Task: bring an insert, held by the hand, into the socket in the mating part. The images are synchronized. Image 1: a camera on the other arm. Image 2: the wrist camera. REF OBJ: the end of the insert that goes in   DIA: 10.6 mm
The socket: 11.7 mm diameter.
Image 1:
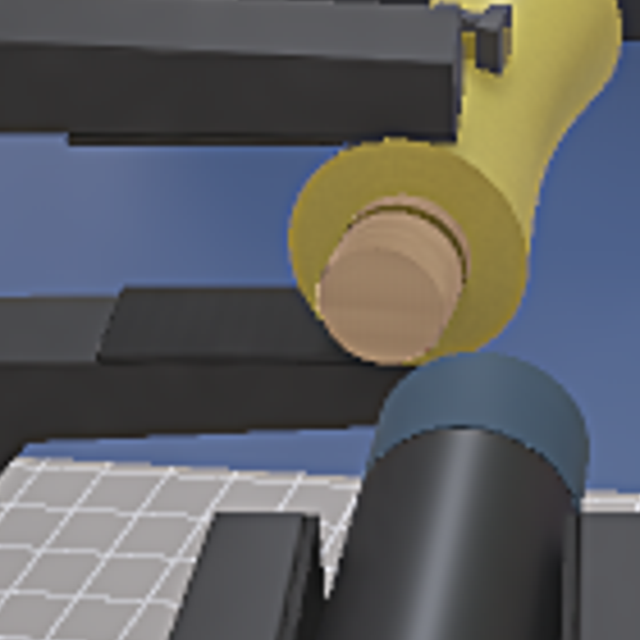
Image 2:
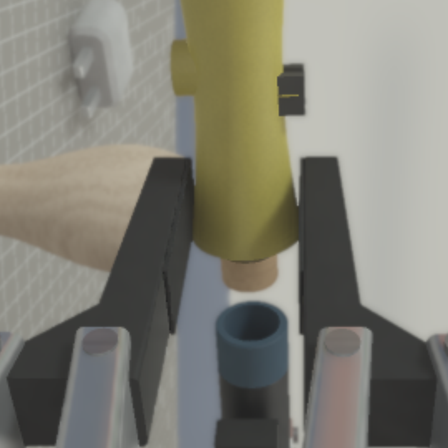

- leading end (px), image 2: (250, 278)
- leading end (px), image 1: (381, 306)
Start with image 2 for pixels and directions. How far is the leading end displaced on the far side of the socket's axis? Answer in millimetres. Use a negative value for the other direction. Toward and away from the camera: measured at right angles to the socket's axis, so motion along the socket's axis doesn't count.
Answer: -10
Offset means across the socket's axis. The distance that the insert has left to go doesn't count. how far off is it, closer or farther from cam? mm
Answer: closer, 10 mm
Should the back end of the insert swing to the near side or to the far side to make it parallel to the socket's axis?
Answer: near side
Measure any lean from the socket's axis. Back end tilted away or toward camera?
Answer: away
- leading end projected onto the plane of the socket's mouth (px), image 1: (343, 427)
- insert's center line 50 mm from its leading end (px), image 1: (497, 82)
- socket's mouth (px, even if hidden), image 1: (483, 442)
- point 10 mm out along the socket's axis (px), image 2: (250, 283)
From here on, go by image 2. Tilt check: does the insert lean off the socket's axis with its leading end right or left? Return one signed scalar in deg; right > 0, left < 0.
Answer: 1
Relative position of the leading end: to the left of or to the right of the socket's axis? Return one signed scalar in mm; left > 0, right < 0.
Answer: 0
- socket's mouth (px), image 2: (251, 322)
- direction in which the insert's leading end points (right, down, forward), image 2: [0.04, 0.92, 0.40]
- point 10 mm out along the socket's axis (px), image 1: (497, 375)
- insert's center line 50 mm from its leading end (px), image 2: (233, 13)
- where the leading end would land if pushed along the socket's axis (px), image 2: (253, 355)
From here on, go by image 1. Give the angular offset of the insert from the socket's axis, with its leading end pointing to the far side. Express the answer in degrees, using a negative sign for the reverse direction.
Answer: 0
